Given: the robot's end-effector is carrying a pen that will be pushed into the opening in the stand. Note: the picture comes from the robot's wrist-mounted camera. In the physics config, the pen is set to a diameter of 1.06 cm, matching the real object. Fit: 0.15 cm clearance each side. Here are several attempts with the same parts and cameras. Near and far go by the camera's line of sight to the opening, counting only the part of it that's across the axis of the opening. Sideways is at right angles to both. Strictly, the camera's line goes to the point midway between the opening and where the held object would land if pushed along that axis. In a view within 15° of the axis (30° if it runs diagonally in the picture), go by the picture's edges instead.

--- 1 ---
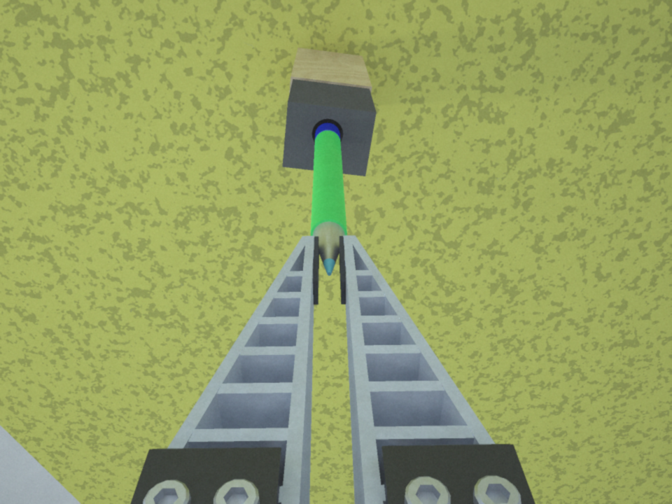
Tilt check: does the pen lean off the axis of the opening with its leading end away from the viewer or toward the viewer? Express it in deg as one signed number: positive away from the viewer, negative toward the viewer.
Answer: 0

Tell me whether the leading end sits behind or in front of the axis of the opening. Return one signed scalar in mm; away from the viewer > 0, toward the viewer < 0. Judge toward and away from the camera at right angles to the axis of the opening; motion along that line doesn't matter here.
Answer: 0

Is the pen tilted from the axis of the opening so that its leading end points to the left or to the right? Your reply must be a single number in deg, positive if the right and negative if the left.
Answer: 0

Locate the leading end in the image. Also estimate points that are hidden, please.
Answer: (327, 134)

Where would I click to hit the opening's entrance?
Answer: (327, 134)

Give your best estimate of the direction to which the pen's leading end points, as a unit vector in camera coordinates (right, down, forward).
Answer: [-0.01, -0.52, 0.86]

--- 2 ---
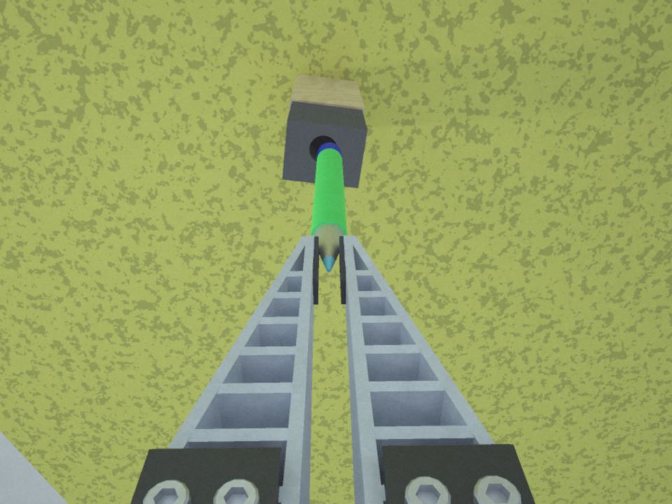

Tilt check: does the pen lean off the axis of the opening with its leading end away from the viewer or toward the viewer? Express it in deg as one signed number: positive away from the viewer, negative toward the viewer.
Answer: 2

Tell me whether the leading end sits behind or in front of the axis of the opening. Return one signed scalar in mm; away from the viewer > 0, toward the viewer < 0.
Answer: -4

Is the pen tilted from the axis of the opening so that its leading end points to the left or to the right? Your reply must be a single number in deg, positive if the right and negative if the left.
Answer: 0

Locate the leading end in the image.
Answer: (329, 153)

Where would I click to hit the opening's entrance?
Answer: (323, 149)

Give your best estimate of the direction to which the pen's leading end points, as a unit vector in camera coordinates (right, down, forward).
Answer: [0.00, -0.44, 0.90]

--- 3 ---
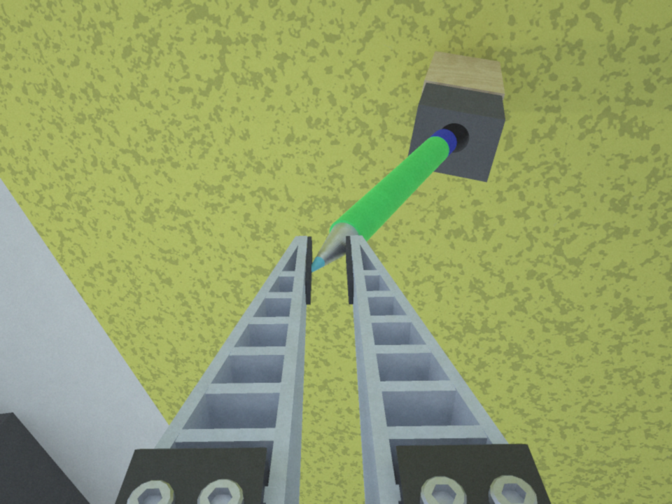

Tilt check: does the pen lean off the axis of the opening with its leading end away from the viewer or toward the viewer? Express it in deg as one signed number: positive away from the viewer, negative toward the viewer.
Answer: -1

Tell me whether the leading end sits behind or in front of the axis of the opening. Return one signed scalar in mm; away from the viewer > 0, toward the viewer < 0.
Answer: -5

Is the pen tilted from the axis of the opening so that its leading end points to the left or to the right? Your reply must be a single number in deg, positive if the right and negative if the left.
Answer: 15

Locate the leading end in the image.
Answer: (444, 141)

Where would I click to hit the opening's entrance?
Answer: (453, 138)

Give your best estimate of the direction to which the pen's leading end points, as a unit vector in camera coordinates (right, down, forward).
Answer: [0.47, -0.46, 0.75]

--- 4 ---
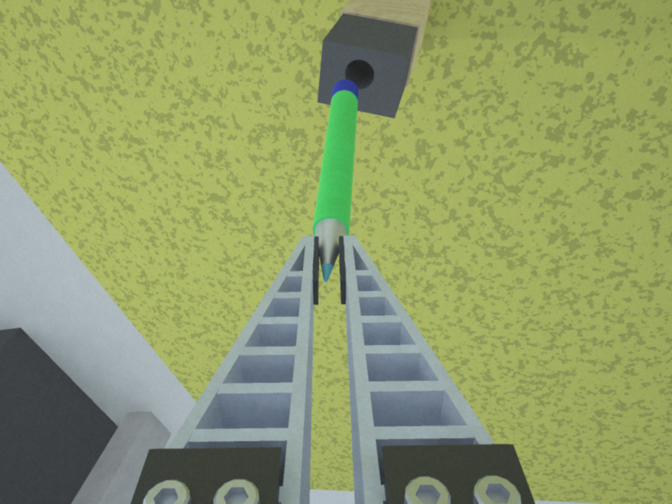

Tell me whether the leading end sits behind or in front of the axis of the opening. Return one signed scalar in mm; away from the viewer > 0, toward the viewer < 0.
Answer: -3

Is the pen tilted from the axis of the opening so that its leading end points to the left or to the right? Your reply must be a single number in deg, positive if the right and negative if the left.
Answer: -10

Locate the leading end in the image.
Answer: (345, 90)

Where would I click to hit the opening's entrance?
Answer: (359, 74)

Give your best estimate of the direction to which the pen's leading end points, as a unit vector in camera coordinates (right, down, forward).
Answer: [0.07, -0.67, 0.74]

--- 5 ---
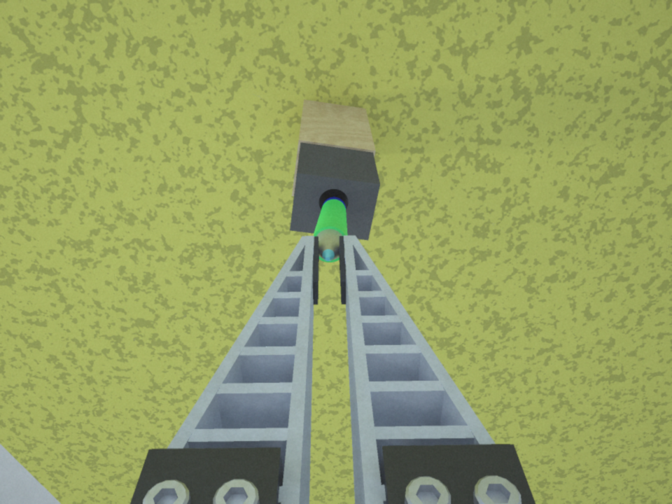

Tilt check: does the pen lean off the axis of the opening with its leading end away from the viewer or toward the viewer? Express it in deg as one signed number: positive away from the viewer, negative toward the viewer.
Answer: 20

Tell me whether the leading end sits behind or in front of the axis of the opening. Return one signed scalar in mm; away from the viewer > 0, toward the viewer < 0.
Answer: 2

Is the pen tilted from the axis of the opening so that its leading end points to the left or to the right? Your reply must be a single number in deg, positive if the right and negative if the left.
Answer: 1

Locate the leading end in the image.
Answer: (334, 208)

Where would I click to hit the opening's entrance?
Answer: (333, 202)

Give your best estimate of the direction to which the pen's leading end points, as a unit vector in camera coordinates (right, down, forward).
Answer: [0.02, -0.20, 0.98]

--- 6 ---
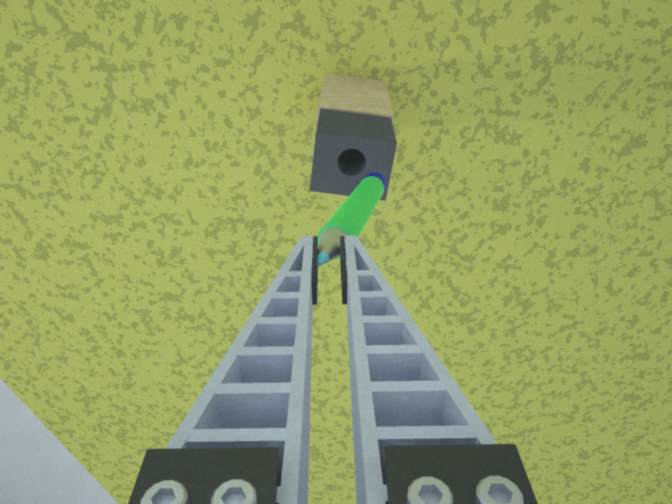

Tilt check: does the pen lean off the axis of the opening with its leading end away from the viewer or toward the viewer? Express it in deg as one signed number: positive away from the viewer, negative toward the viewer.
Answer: 14

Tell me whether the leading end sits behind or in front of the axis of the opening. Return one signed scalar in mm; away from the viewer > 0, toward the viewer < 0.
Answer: 4

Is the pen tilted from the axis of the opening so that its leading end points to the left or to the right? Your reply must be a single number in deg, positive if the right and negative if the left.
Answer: 9

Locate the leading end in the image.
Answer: (374, 183)

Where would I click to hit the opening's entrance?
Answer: (351, 162)

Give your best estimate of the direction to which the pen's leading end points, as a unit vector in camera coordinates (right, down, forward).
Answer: [0.21, -0.31, 0.93]
